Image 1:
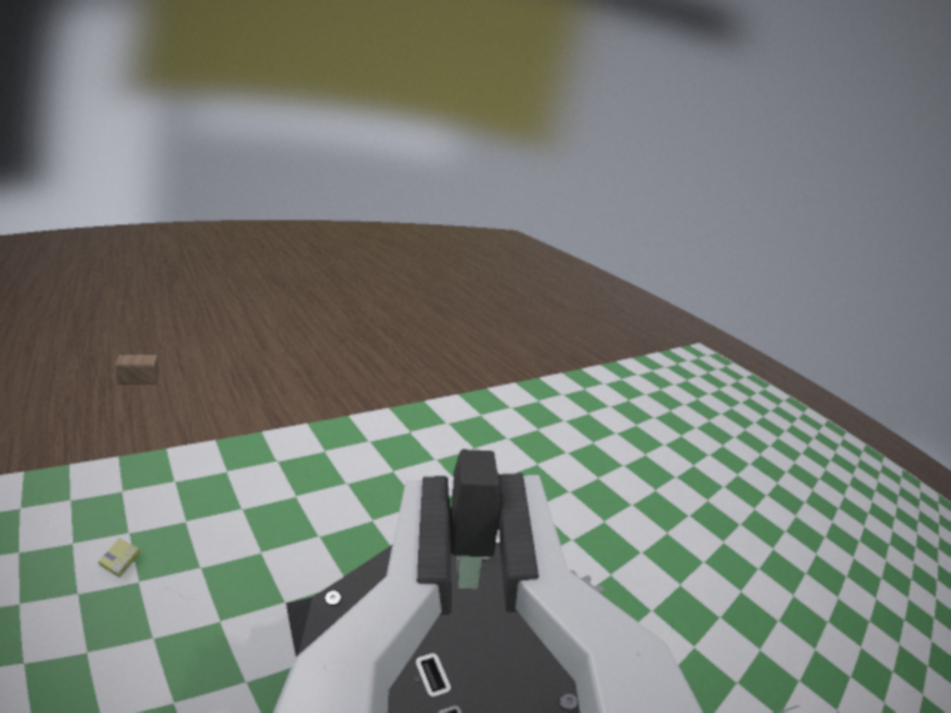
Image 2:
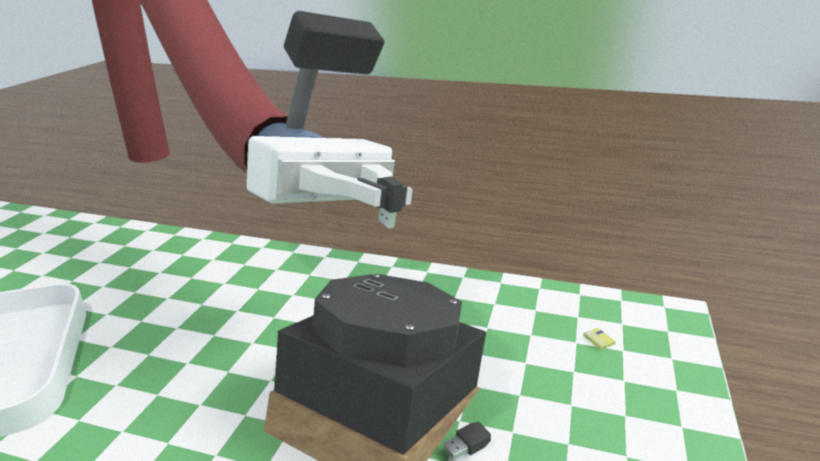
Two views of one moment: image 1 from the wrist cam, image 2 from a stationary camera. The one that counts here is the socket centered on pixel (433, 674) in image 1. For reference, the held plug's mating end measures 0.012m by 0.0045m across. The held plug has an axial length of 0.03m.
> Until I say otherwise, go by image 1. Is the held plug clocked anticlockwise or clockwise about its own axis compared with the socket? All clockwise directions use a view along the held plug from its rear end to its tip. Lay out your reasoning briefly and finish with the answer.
Across its tip, its midline runs from (457, 570) to (476, 571)
Matched to the socket, that would run from (457, 573) to (475, 569)
So it's rolled about 20° clockwise
So: Clockwise

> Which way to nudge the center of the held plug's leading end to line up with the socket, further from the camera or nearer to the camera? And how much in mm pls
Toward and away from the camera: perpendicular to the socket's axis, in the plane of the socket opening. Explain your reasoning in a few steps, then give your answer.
Image 1: tip at (466, 571), socket at (433, 674)
Image 2: tip at (386, 223), socket at (387, 295)
Let g be the gap along the axis, d the offset away from image 1's camera, and s the offset to the right in image 1
s ≈ 12.6 mm
In image 1 it looks 22.8 mm out along the axis: 0.38 g + 0.92 d - 0.09 s = 22.8
In image 2 it looks 45.6 mm out along the axis: 0.93 g - 0.26 d - 0.26 s = 45.6
Solving: g = 53.6 mm, d = 3.9 mm
So: 3.9 mm nearer

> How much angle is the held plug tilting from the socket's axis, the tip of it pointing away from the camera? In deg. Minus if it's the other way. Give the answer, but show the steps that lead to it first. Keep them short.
If it were straight, the held plug would be seen about 34° from end-on
It's seen about 45° from end-on
Its rear end leans 45 - 34 = 11° further from the camera, so its tip points nearer to the camera
So: -11

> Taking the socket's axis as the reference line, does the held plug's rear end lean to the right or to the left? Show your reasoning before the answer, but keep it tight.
Tip at (466, 571)
30 mm back along its center line: (478, 467)
If it were straight, that would be at (462, 485)
The difference has a component of 19.6 px to the right
At about 5.02 px/mm, that's 19.6 / 5.02 = 3.9 mm
Its rear end leans asin(3.9 / 30) = 7° that way, so its tip points to the left
So: Right

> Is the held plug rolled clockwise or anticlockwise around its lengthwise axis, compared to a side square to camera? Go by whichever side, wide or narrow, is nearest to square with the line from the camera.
Anticlockwise
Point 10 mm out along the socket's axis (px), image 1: (430, 662)
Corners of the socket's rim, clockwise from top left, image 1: (419, 660), (433, 656), (447, 688), (432, 693)
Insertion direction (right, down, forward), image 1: [0.01, 0.86, 0.52]
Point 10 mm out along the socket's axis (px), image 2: (388, 282)
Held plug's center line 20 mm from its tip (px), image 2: (390, 195)
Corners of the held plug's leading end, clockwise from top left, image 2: (377, 220), (383, 219), (394, 227), (388, 228)
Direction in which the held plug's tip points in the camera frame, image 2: [-0.15, 0.87, 0.46]
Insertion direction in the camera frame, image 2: [-0.12, 0.96, 0.26]
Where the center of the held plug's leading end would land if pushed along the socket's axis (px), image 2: (377, 301)
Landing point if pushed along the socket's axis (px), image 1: (471, 660)

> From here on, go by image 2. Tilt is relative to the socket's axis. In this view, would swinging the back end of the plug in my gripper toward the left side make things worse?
No

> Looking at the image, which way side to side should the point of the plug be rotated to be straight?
Right
